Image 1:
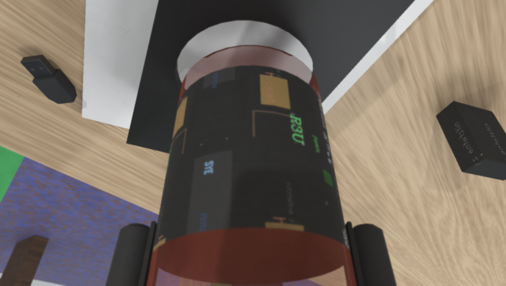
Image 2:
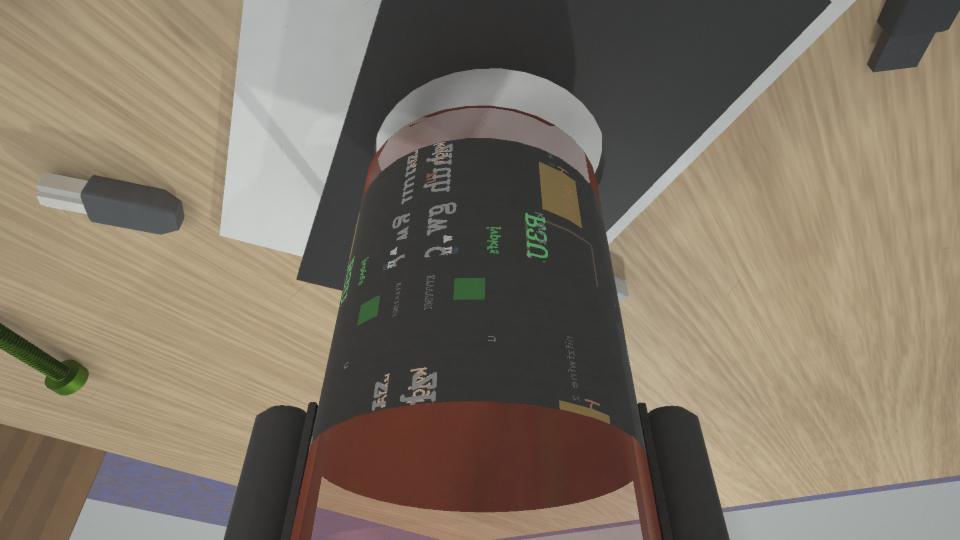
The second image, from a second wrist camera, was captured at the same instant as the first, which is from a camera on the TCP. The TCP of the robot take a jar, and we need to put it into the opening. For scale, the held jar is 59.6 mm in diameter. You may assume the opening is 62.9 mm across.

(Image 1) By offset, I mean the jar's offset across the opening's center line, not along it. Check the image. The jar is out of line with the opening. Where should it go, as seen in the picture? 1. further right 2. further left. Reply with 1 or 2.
2
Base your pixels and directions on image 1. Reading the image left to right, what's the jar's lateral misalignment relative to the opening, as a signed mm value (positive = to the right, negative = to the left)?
+2 mm
